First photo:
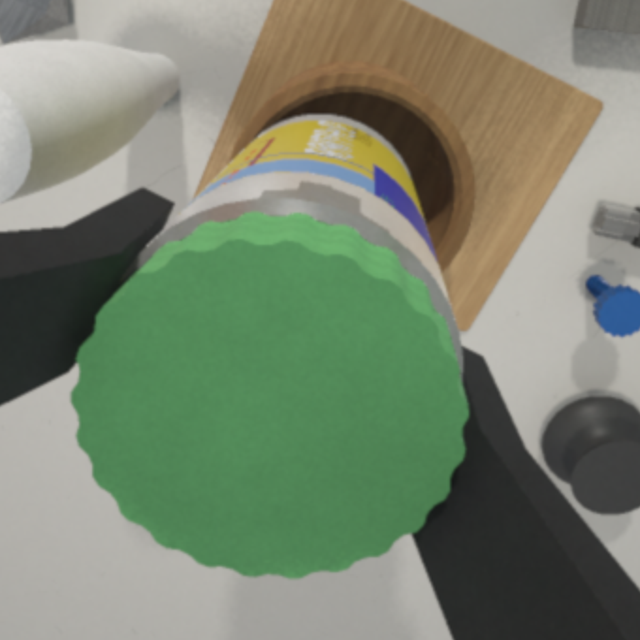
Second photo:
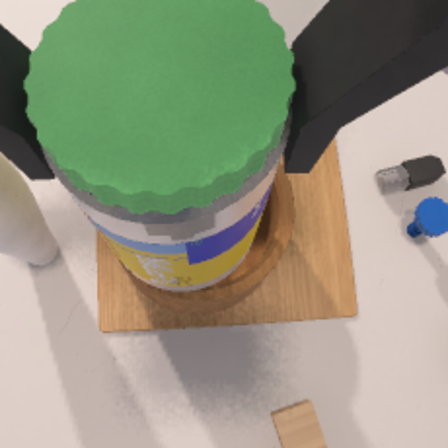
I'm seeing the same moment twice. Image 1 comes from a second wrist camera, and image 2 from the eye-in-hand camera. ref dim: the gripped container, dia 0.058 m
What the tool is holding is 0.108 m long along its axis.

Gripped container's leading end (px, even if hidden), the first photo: (321, 208)
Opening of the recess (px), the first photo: (350, 200)
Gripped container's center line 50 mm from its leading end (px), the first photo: (306, 269)
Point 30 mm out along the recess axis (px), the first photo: (351, 232)
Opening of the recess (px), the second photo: (199, 204)
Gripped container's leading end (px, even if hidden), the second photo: (182, 218)
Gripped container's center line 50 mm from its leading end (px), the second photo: (174, 171)
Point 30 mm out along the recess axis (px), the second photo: (201, 177)
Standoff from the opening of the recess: 1.1 mm
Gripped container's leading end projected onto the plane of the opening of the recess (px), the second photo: (182, 219)
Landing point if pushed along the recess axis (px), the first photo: (321, 207)

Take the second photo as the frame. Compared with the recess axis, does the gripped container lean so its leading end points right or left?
Right

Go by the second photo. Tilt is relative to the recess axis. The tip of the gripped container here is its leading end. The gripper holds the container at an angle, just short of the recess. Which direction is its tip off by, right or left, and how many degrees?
Right, 2 degrees

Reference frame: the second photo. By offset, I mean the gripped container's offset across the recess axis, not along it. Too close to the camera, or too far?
Too close.

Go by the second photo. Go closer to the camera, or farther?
Farther.

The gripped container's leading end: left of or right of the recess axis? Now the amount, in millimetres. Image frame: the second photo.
Left, 6.7 mm

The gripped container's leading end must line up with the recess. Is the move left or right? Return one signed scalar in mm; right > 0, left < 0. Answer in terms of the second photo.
6.7
